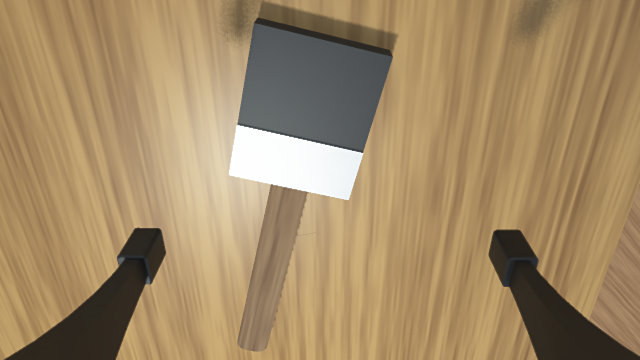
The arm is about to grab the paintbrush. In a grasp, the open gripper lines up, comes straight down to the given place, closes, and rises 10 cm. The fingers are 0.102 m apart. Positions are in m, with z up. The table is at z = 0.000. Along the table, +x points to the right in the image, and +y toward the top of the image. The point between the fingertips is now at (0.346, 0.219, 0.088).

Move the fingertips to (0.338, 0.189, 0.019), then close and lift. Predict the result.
The fingers miss it, and close on air.

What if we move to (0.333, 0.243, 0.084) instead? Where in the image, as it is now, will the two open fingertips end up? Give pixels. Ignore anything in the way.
(113, 167) and (457, 168)

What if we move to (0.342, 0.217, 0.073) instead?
(169, 220) and (466, 222)

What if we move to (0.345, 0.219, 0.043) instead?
(198, 172) and (454, 173)

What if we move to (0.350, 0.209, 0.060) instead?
(201, 219) and (473, 220)
